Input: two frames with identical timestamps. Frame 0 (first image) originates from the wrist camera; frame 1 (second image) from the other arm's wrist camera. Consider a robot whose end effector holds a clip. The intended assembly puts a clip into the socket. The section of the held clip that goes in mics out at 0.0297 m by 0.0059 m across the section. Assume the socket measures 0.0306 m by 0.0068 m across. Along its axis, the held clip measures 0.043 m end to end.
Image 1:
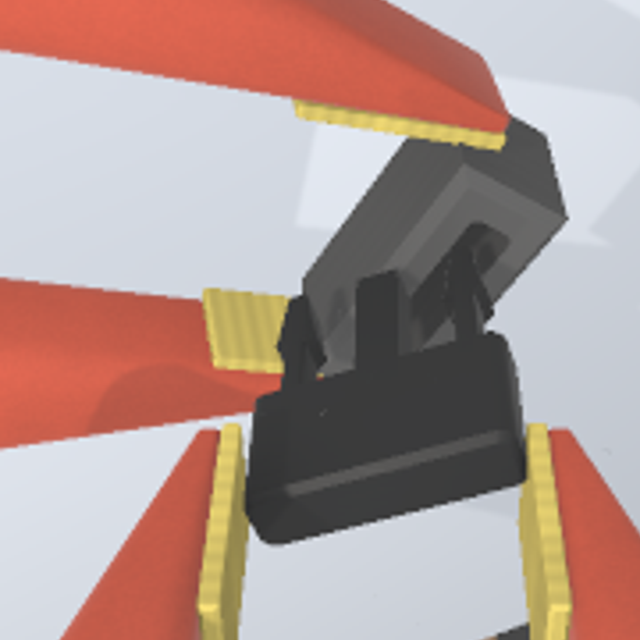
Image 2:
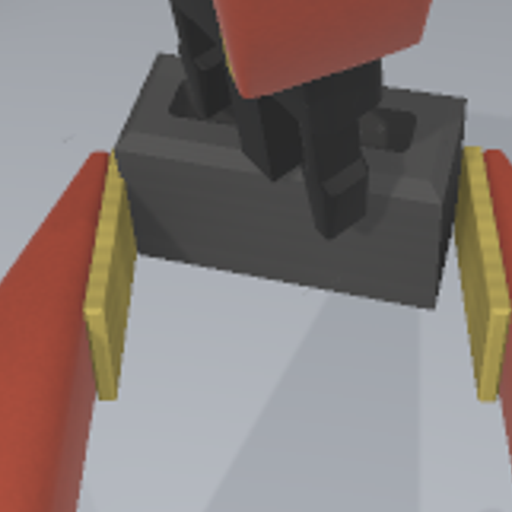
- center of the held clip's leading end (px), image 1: (383, 288)
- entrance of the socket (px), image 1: (430, 305)
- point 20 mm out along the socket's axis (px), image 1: (443, 400)
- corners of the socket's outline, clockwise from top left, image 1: (474, 218), (514, 239), (391, 384), (353, 367)
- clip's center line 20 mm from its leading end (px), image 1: (383, 375)
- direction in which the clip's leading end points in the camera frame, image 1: [0.03, -0.65, 0.76]
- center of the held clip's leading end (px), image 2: (277, 157)
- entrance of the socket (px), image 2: (291, 114)
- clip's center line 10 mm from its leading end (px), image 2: (268, 104)
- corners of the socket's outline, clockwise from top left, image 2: (182, 77), (419, 113), (408, 154), (165, 115)
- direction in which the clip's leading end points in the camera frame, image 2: [0.12, 0.59, 0.80]
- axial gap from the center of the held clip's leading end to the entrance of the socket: 0.8 mm
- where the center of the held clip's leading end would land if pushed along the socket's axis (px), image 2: (278, 161)
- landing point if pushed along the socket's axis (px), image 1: (383, 285)

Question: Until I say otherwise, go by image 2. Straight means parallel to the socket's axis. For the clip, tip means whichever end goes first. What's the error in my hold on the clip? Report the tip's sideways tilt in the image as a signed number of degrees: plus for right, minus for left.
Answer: 3°

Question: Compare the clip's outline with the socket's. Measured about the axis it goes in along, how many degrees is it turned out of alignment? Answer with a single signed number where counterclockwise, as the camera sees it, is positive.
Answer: -38 degrees

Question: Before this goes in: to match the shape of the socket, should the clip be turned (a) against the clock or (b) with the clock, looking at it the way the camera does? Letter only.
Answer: a

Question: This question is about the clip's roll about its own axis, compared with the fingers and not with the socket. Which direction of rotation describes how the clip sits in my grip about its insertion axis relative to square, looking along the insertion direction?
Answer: Counterclockwise

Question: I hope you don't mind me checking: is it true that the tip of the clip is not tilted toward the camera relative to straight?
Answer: Yes

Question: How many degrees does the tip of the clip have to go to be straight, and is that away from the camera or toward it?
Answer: 4°, toward the camera

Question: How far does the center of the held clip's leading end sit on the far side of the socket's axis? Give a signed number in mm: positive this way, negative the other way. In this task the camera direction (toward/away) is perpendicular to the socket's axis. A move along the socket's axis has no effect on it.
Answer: -7.5

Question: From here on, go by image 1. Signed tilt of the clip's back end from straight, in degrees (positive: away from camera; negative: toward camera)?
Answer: -4°
